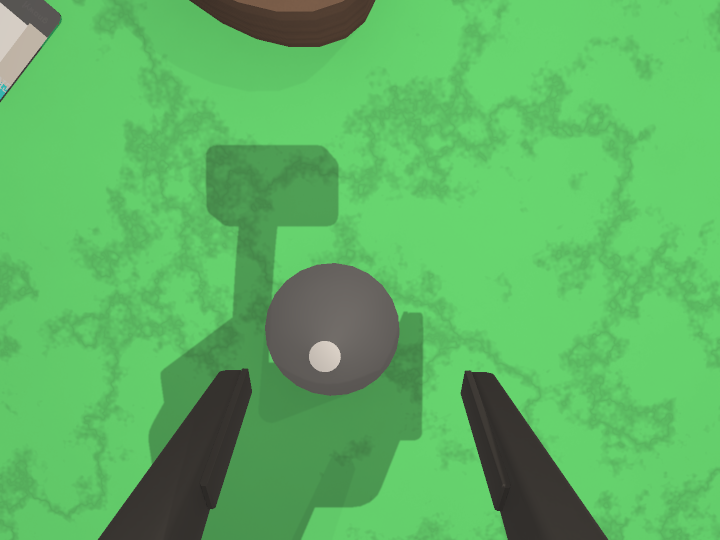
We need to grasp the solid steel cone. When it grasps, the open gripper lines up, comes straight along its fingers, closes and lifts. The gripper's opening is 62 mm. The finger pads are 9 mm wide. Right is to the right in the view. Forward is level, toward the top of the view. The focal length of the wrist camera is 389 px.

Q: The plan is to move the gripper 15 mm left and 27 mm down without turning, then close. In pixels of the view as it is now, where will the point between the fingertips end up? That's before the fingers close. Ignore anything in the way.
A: (315, 354)

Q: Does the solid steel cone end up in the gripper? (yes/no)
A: no

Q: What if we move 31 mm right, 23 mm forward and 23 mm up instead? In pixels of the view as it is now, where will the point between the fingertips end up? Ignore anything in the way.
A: (490, 320)

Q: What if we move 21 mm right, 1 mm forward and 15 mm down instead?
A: (419, 362)
